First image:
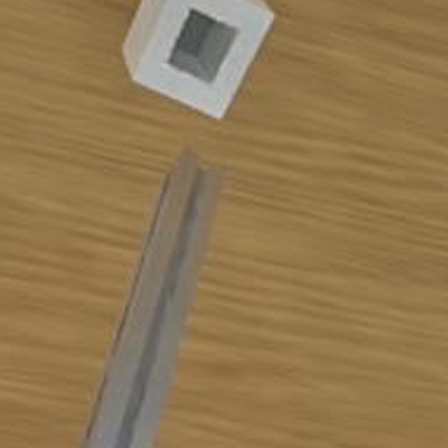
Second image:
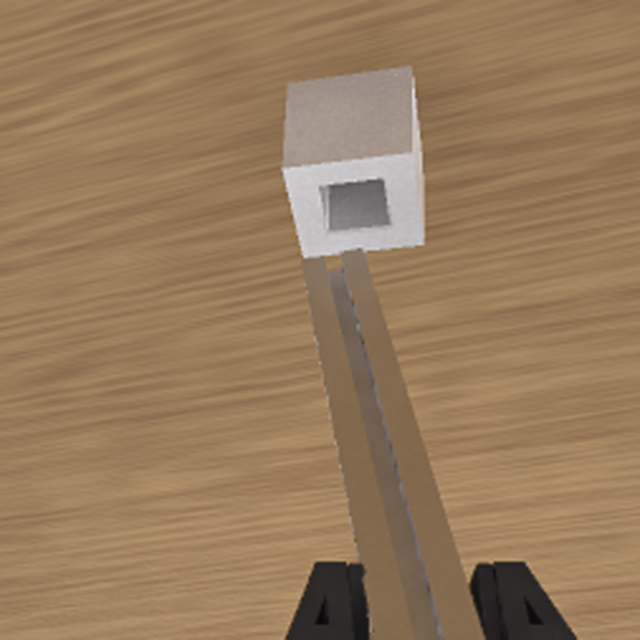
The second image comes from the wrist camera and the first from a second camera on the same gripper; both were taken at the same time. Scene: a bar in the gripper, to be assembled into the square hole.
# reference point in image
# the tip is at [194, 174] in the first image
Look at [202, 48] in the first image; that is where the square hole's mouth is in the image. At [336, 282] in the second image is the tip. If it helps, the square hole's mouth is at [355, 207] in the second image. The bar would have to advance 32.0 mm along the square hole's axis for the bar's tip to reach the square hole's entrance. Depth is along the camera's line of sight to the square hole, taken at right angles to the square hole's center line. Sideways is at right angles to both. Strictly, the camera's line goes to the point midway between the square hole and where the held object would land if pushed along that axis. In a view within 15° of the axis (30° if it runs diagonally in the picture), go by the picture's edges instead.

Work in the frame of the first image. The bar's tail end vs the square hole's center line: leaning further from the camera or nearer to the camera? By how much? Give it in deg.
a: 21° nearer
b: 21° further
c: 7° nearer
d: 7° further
d
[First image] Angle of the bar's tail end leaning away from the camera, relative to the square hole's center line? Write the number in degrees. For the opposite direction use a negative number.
7
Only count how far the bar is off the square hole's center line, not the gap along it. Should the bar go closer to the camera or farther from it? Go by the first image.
Closer
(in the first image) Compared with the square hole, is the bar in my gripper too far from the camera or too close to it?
It's too far from the camera.
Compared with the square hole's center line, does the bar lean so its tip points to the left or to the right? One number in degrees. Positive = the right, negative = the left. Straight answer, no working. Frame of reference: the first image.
26
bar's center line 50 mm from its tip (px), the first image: [136, 369]
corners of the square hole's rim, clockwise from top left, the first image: [191, 8], [238, 31], [211, 85], [166, 64]
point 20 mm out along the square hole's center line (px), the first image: [219, 78]
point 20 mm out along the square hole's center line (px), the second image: [353, 290]
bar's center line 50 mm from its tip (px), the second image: [371, 423]
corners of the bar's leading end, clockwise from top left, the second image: [300, 260], [362, 247], [371, 304], [311, 316]
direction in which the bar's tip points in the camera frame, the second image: [0.00, -0.54, 0.84]
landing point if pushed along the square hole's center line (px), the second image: [340, 144]
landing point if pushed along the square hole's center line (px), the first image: [171, 117]
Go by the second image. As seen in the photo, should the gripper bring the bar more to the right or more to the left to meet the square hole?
It should bring it more to the right.
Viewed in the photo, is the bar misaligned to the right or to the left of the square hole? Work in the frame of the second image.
Left
